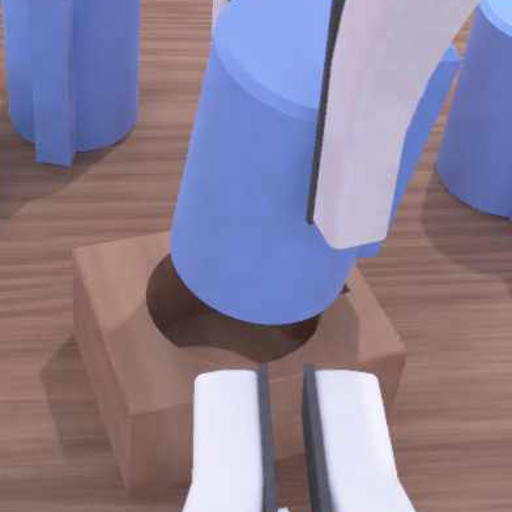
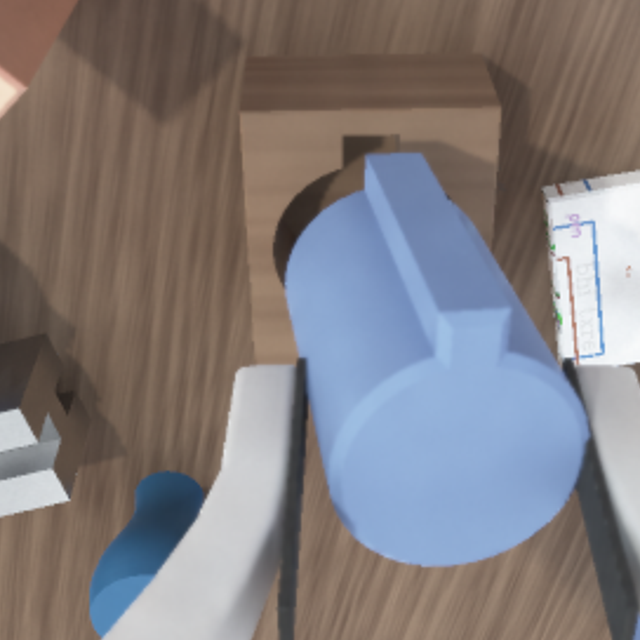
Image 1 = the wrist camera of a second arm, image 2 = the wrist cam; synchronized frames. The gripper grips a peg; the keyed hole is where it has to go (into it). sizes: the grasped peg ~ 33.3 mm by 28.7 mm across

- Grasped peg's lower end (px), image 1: (257, 255)
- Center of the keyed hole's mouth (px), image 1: (234, 297)
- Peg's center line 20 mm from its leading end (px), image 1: (285, 168)
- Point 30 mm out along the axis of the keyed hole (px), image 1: (250, 156)
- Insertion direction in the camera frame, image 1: [-0.06, 0.73, 0.69]
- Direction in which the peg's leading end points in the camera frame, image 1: [-0.17, 0.64, 0.75]
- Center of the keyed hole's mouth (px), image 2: (370, 251)
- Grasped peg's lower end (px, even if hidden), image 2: (385, 274)
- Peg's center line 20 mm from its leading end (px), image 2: (415, 350)
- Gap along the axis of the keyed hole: 10.5 mm
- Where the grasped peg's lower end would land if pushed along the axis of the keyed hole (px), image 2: (381, 236)
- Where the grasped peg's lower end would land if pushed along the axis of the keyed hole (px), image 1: (251, 300)
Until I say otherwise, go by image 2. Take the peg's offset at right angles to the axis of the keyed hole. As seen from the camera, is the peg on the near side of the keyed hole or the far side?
near
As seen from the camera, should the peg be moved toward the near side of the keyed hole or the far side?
far
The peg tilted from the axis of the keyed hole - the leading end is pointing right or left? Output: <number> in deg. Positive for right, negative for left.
-8
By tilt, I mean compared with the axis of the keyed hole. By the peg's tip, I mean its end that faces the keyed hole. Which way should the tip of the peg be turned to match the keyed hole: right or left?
Right
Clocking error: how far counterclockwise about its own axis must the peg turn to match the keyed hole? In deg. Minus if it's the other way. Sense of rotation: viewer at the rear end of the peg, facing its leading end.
3
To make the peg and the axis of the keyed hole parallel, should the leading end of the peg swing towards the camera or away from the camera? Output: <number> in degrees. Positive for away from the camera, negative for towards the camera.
-3
